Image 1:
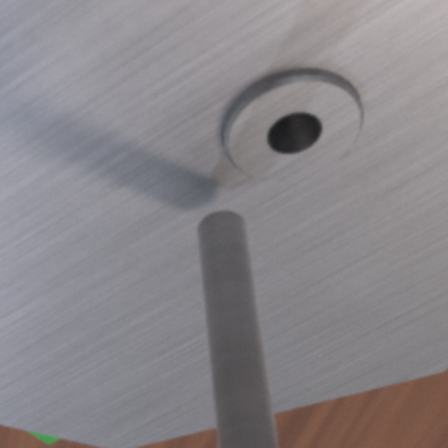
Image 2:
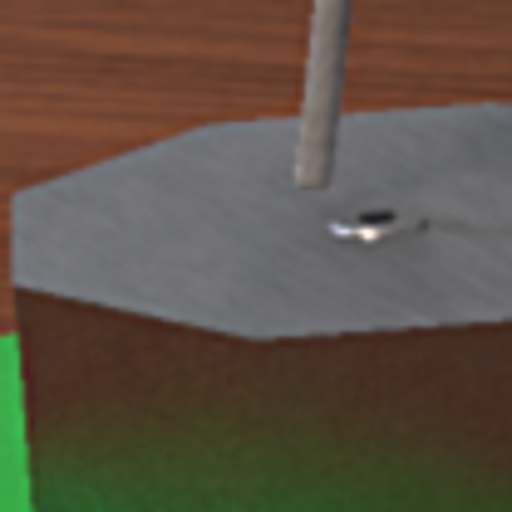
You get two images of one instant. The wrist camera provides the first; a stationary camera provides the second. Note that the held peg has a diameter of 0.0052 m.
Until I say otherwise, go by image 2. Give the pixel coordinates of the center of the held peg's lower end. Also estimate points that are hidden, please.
[313, 188]
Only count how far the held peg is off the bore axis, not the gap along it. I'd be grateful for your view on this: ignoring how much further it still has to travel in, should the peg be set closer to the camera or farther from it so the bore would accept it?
closer
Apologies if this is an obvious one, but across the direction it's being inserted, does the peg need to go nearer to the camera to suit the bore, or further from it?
nearer
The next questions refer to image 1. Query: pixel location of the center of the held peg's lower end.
[221, 226]
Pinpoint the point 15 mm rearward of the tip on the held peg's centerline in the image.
[233, 326]
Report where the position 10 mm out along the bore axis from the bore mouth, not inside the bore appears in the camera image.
[317, 208]
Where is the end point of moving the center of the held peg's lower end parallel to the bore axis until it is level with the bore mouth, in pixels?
[217, 210]
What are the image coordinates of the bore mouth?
[294, 133]
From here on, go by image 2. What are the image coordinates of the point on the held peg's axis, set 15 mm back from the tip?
[325, 82]
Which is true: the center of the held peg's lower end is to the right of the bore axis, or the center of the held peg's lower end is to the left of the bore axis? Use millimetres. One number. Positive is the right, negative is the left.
-8.5
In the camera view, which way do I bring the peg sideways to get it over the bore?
To the right
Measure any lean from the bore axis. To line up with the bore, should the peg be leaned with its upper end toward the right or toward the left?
Its upper end should be leaned toward the left.
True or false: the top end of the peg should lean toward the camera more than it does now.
True
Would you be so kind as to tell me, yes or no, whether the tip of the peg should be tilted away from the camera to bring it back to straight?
Yes
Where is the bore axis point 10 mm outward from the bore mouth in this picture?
[373, 147]
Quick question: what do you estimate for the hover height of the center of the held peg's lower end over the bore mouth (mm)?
2.2 mm
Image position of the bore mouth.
[377, 217]
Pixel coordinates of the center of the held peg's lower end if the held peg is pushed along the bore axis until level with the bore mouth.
[314, 203]
